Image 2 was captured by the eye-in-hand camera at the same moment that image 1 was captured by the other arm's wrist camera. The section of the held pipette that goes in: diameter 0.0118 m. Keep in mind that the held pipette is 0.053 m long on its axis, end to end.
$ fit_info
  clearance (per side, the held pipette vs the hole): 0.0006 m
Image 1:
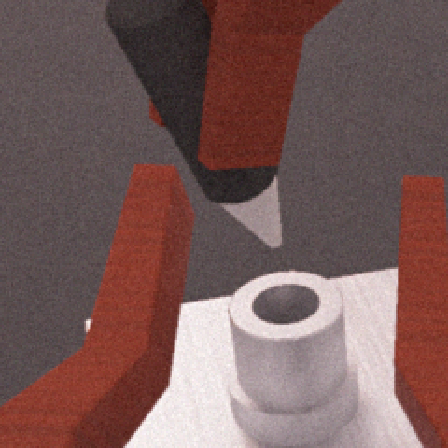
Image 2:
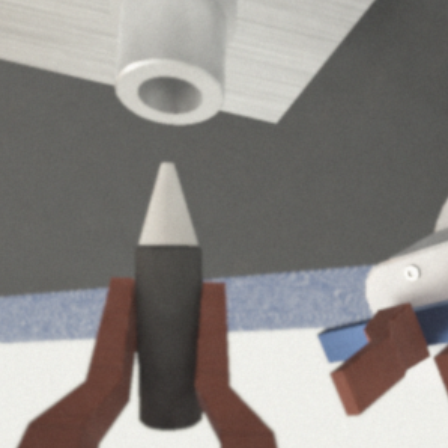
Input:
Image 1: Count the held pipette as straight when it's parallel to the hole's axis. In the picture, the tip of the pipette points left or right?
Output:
right

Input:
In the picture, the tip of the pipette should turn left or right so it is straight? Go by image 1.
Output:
left

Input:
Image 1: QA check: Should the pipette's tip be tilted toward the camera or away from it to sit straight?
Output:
The tip should be tilted 10° toward the camera.
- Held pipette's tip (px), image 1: (275, 242)
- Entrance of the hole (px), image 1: (286, 303)
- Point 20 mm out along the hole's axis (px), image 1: (276, 213)
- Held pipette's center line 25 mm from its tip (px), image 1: (221, 139)
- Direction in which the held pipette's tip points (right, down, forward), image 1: [0.23, 0.65, 0.72]
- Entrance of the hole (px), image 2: (170, 96)
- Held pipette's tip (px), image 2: (167, 163)
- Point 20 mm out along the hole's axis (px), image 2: (165, 190)
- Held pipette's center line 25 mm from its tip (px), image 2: (169, 290)
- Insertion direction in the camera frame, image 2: [0.02, -0.99, 0.17]
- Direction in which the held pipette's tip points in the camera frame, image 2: [0.01, -0.99, -0.16]
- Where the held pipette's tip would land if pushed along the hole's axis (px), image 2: (170, 98)
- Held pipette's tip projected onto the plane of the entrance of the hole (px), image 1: (282, 305)

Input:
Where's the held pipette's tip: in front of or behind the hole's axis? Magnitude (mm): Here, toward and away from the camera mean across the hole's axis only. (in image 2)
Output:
1 mm behind

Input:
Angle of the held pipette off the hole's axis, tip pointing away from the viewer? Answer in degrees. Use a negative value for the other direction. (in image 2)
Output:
-18

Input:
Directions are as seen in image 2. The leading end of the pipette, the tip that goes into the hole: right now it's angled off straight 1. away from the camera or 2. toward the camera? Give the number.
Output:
2
